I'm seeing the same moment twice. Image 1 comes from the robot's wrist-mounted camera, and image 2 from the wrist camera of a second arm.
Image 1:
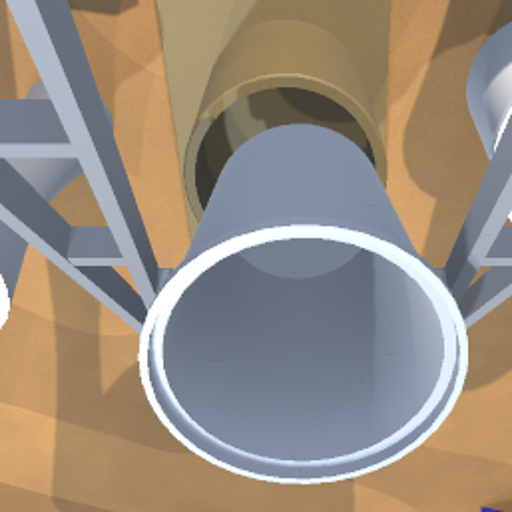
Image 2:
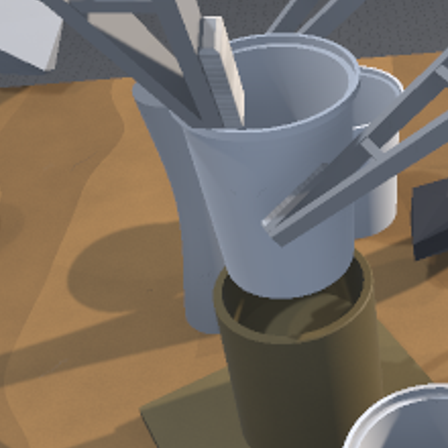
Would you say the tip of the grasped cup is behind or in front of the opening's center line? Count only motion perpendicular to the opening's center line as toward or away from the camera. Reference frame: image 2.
in front
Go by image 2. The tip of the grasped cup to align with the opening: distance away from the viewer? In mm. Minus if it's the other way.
2.3
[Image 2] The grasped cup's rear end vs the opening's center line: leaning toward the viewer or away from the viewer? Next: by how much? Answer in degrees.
0 deg
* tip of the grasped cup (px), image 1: [298, 208]
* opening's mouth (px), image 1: [285, 181]
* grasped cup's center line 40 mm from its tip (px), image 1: [302, 338]
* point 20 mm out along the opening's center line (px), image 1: [285, 228]
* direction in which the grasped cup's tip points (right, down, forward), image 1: [0.00, -0.62, 0.79]
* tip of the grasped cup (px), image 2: [290, 254]
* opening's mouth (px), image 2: [292, 283]
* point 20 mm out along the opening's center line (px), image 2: [282, 219]
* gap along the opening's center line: 11.3 mm
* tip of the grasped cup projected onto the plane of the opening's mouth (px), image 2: [295, 289]
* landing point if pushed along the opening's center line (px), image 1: [297, 182]
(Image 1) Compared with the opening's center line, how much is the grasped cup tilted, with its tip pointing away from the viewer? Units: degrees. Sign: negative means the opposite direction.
0
